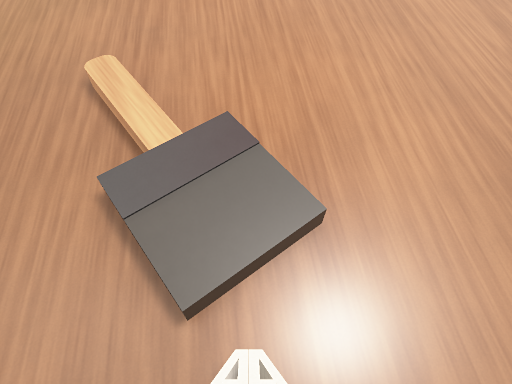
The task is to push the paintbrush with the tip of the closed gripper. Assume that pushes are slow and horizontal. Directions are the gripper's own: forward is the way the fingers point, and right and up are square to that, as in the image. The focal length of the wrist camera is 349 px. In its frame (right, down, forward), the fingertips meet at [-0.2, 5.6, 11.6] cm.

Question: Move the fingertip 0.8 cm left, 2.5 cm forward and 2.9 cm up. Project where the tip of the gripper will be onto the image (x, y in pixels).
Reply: [229, 254]

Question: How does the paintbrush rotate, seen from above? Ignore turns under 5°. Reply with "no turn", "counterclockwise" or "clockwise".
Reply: no turn

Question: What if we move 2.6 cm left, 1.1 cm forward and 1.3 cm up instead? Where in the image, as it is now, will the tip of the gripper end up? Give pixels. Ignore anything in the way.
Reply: [176, 309]

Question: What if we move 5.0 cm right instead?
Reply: [397, 360]
